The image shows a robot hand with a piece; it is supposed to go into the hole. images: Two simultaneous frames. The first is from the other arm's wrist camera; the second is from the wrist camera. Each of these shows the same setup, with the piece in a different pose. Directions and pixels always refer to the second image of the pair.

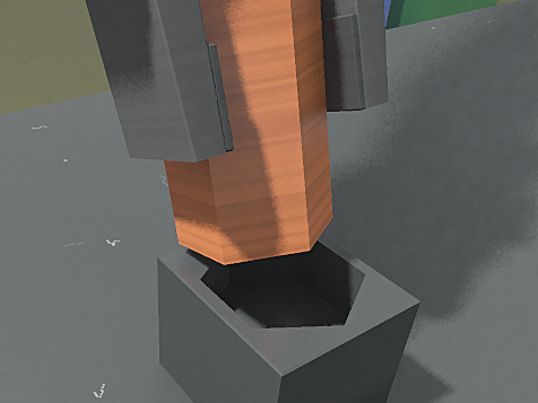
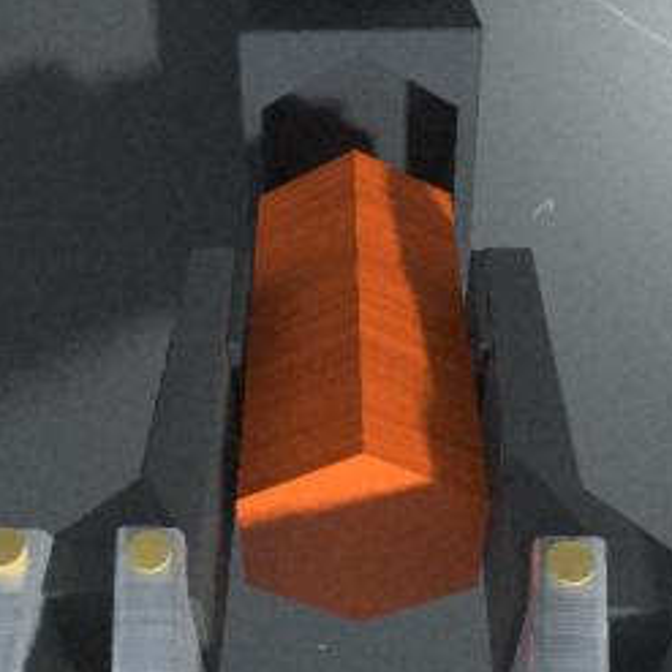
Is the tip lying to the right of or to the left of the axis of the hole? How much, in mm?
1 mm left
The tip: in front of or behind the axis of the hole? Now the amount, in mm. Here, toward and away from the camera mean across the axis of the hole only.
10 mm behind
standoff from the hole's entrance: 5 mm

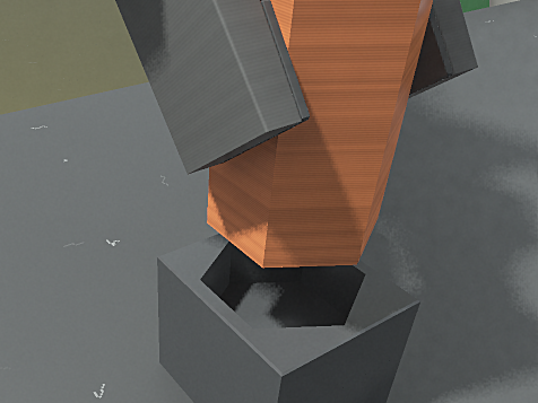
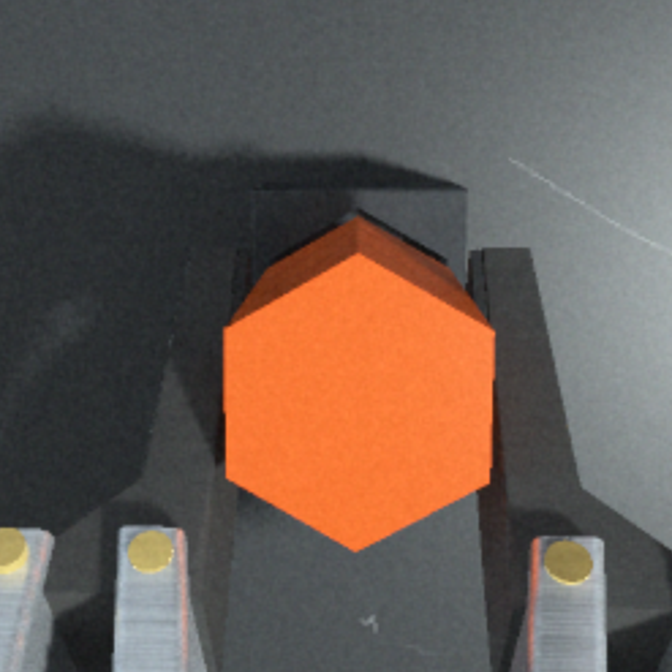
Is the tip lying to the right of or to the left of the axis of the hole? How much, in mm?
0 mm
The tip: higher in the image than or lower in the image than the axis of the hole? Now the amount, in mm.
0 mm
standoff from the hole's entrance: 14 mm

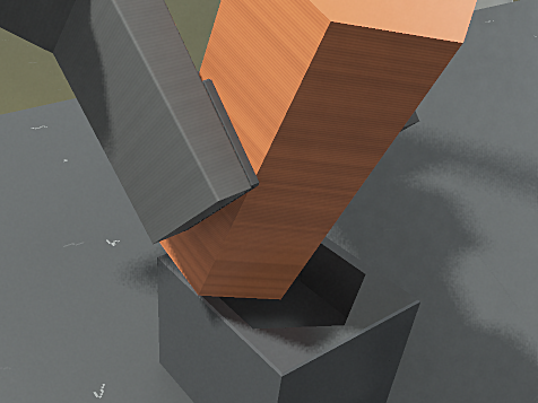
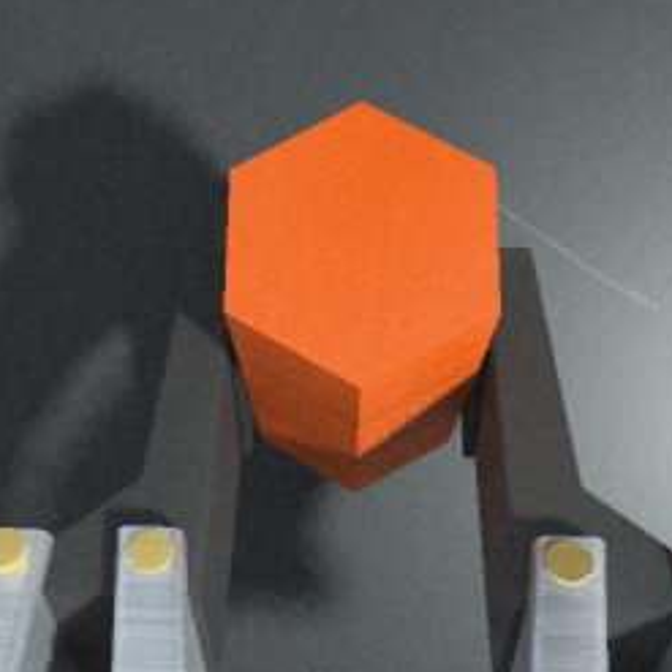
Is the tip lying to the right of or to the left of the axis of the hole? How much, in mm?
7 mm right
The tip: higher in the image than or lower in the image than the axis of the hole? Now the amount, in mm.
9 mm lower
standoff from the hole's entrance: 7 mm

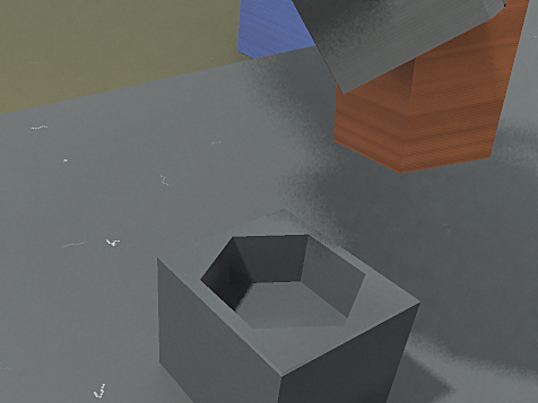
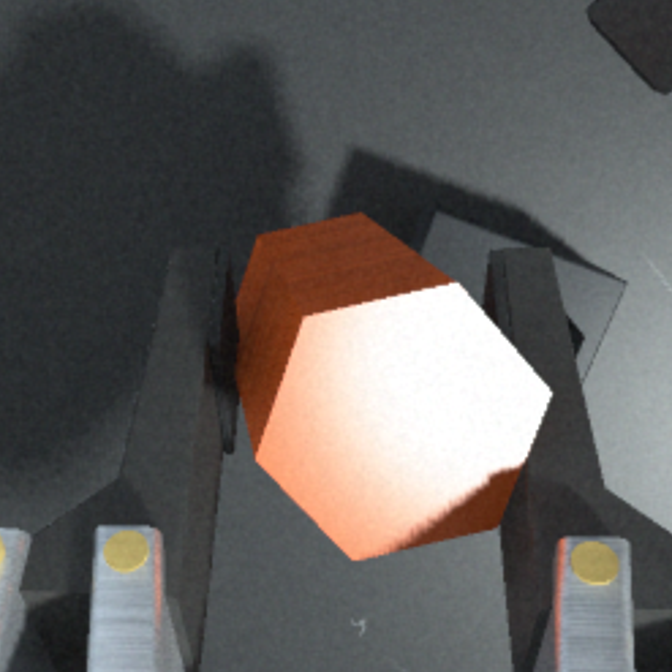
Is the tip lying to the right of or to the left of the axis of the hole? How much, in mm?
28 mm left
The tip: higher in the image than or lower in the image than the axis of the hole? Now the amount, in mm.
11 mm higher
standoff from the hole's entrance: 25 mm

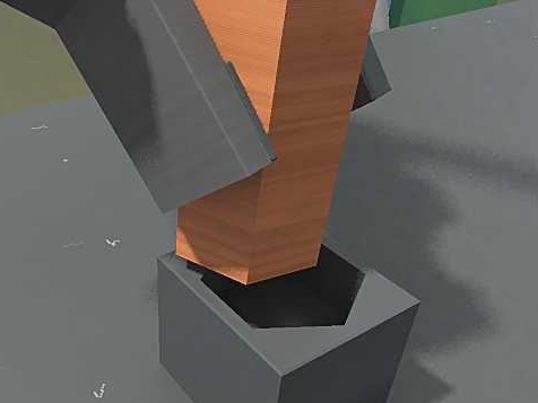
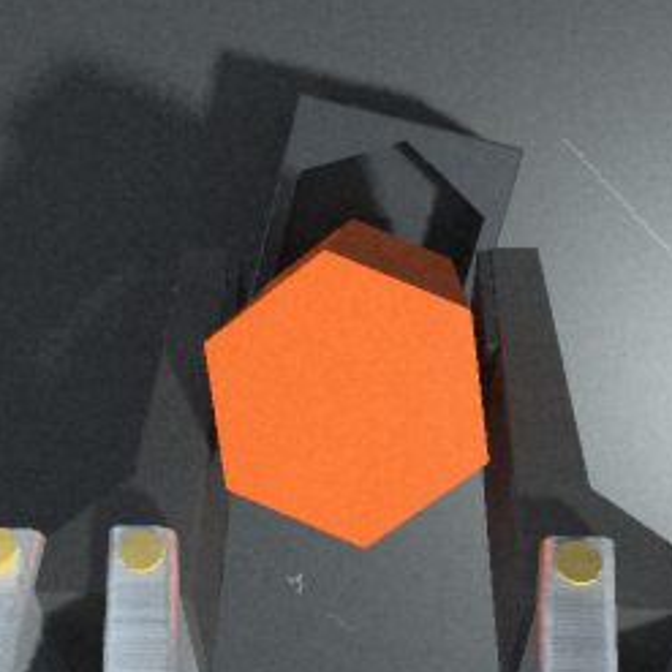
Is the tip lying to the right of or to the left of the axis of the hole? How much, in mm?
2 mm left
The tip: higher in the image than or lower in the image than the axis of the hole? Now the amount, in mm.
11 mm lower
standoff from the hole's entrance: 3 mm

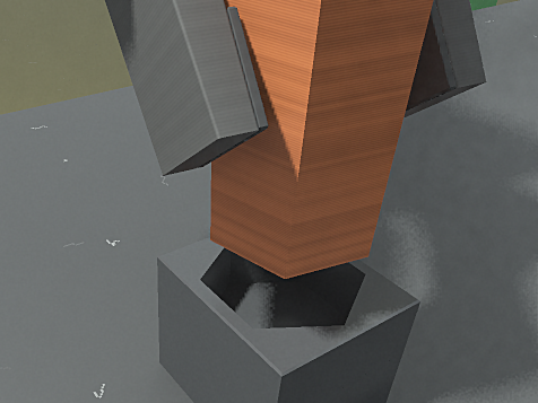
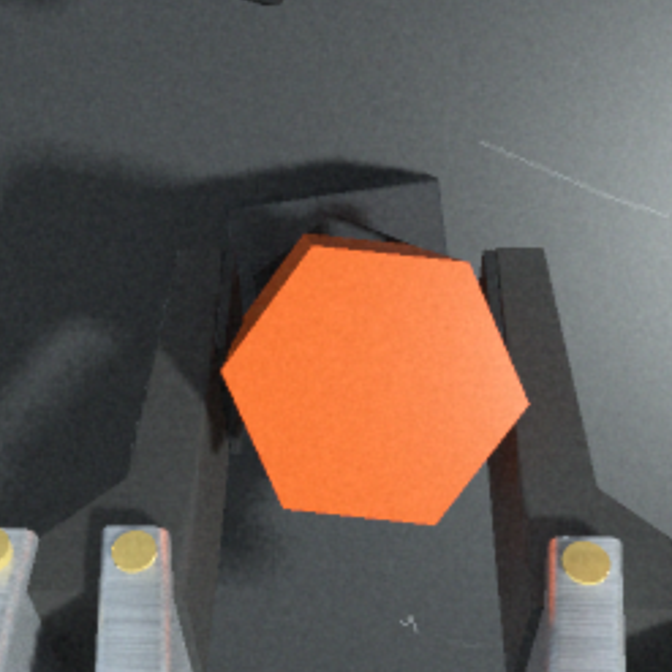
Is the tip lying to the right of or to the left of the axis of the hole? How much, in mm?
0 mm
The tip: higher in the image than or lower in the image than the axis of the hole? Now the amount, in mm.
0 mm
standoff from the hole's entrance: 13 mm
